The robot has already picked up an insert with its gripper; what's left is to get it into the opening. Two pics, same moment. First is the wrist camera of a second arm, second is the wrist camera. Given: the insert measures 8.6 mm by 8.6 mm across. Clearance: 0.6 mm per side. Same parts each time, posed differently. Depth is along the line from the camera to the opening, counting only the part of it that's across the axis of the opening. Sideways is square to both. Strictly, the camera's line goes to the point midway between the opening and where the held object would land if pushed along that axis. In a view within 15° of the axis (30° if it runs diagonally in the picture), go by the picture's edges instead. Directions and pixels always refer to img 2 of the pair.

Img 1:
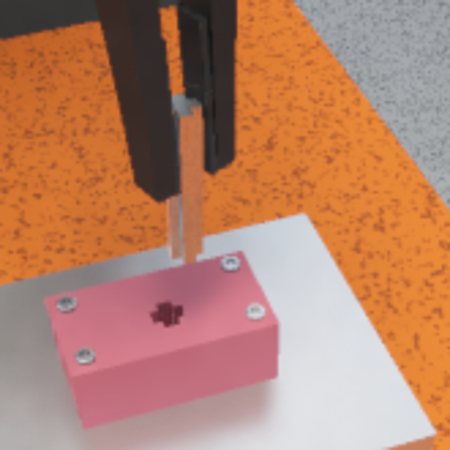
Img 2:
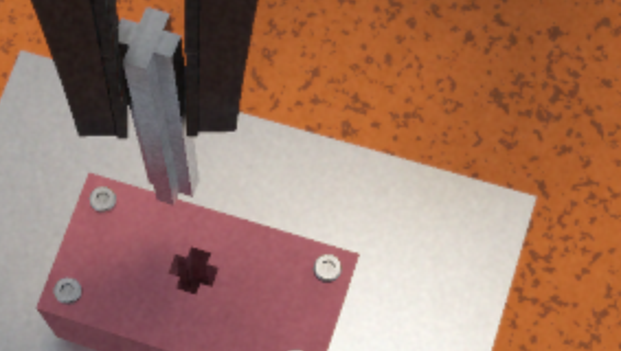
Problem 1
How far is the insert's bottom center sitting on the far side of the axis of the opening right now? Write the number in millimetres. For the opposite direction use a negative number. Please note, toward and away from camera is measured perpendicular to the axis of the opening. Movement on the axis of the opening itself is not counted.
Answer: 7.7
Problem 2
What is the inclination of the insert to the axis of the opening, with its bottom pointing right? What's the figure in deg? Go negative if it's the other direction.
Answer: 2
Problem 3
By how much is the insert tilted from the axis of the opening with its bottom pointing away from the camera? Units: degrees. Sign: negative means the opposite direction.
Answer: -1

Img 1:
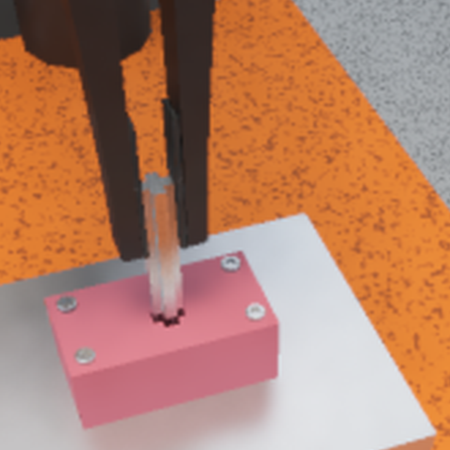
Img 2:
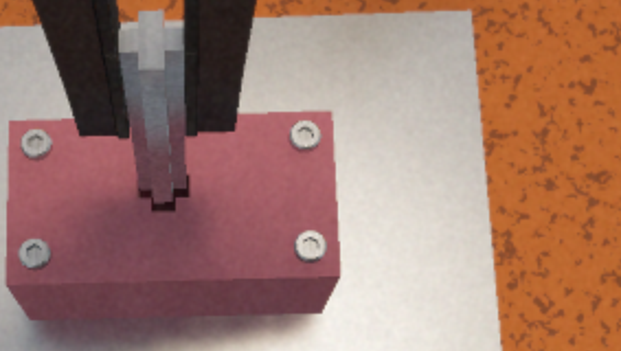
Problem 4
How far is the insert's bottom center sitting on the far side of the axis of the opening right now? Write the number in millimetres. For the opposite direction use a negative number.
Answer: 0.0
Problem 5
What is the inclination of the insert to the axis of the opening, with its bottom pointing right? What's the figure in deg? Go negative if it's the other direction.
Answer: 0
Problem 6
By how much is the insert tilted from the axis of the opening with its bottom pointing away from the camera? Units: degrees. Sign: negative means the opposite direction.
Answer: 0

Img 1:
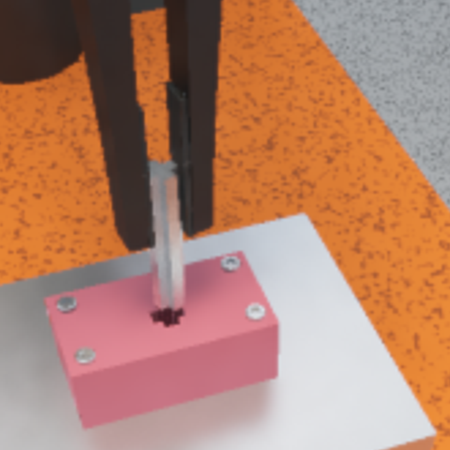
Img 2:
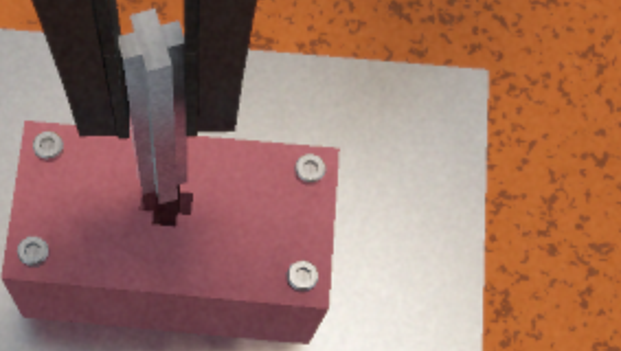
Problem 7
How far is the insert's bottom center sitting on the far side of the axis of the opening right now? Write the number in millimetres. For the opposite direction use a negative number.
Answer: 1.2
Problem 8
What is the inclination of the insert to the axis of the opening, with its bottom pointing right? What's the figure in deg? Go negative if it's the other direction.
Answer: 1
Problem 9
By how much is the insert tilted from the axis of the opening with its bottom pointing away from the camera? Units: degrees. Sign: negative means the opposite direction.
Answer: 2

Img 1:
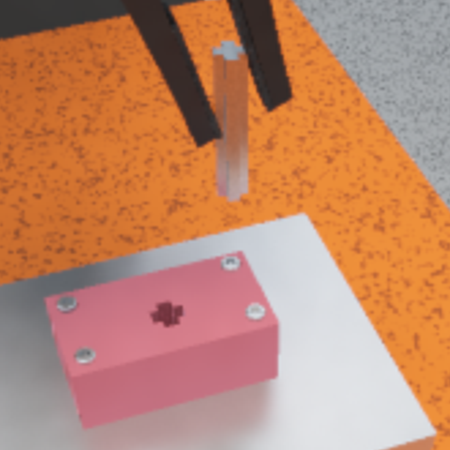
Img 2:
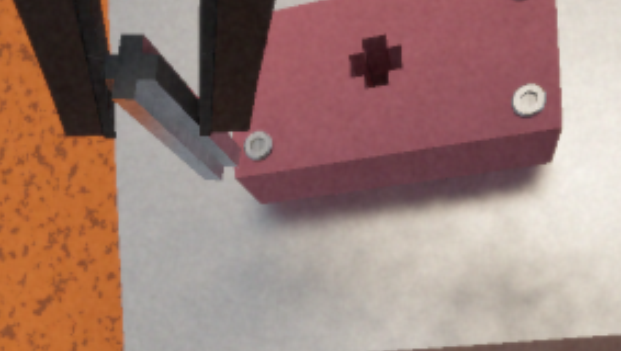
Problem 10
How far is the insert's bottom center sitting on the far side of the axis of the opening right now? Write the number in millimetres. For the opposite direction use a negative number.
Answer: -6.9
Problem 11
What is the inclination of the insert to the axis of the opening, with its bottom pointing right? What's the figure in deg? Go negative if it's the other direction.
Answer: 0
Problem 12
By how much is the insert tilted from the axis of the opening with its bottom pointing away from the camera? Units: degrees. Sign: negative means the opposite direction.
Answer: 0

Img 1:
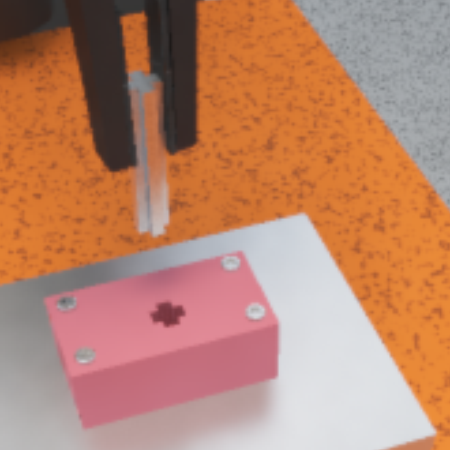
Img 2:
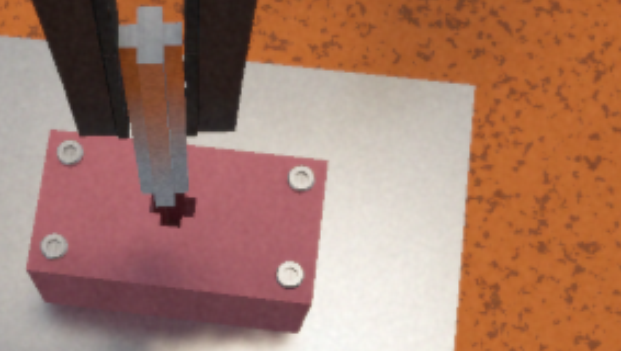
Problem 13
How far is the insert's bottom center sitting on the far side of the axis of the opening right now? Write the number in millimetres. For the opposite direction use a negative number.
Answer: -7.5
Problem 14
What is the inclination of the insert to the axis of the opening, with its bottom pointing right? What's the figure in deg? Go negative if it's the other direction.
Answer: 1
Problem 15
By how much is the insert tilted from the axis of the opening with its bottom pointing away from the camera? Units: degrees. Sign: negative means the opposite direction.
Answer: -2
